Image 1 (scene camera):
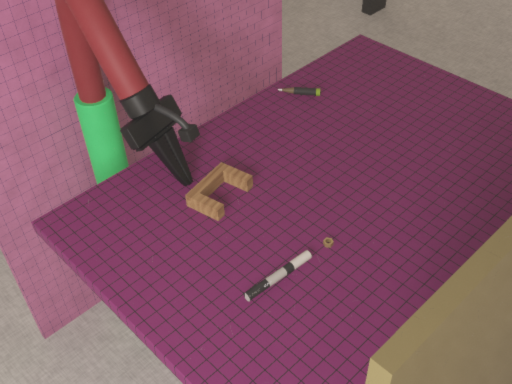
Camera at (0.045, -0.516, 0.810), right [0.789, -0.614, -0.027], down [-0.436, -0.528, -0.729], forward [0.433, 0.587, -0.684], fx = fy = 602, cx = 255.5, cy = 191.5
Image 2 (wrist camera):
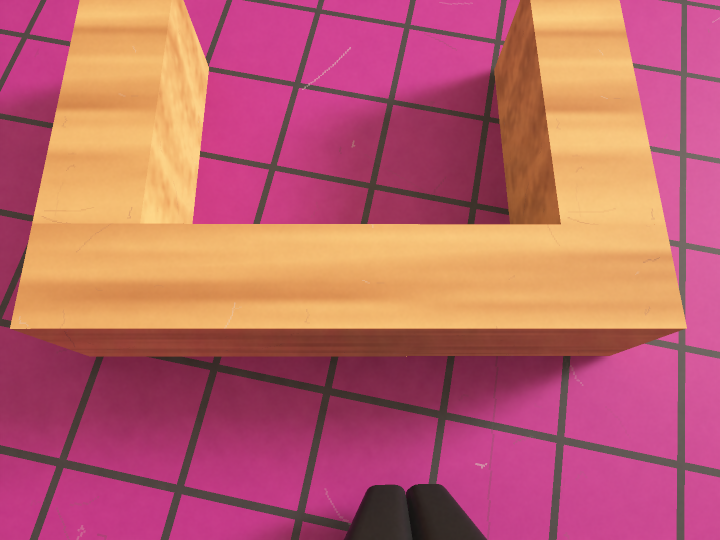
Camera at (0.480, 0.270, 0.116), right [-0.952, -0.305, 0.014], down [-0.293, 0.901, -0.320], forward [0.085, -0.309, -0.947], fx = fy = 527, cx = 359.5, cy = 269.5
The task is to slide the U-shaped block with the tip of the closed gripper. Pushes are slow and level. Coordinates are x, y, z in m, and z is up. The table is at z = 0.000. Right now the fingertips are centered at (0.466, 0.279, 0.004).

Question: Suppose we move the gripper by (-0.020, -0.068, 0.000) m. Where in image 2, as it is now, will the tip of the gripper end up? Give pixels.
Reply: (572, 241)

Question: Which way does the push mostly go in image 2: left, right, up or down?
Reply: up

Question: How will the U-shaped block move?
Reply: It slides, and turns counterclockwise by about 20° (seen from above).

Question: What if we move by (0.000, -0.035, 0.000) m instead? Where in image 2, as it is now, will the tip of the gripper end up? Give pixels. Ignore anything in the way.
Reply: (450, 349)
